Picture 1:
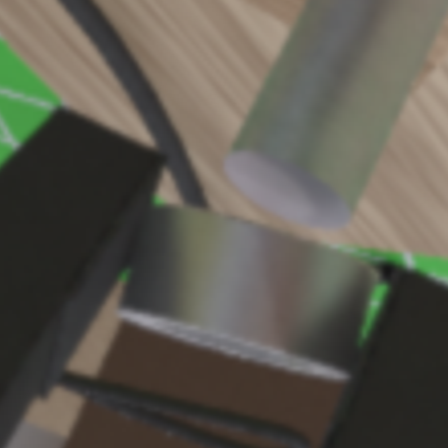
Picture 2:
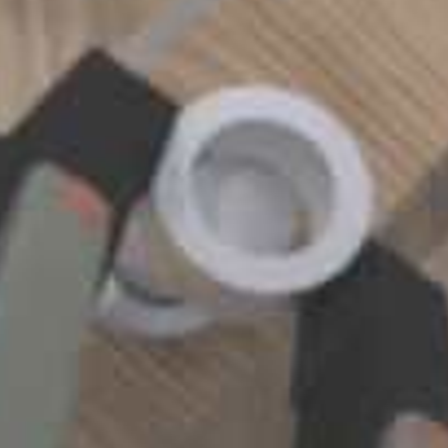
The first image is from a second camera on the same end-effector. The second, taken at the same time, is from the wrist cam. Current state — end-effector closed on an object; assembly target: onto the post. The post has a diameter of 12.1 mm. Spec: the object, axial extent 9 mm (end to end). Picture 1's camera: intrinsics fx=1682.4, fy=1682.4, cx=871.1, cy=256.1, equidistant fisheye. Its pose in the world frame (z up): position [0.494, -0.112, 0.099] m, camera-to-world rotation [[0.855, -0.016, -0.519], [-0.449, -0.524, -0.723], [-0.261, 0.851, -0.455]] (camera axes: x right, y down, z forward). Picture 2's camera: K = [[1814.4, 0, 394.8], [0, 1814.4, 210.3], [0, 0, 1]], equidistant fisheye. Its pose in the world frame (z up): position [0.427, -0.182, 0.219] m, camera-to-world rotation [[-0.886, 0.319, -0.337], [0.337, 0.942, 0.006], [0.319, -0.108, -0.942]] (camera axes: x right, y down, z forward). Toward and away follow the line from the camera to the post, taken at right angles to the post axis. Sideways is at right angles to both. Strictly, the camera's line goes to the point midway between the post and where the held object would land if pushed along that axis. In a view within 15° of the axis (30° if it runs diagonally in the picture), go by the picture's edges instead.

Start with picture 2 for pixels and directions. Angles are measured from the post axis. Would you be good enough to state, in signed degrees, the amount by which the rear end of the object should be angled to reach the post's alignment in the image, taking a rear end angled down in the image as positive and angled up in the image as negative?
+16°
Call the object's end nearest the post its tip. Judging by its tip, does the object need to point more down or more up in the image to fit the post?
up
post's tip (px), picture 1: (286, 191)
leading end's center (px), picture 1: (262, 240)
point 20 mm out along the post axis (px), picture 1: (191, 399)
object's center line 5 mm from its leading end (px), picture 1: (246, 298)
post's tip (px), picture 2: (237, 215)
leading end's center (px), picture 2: (241, 223)
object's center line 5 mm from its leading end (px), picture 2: (253, 203)
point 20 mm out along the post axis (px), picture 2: (290, 191)
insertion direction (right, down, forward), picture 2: [-0.32, 0.11, 0.94]
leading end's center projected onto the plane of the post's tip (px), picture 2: (228, 229)
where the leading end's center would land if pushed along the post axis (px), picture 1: (288, 184)
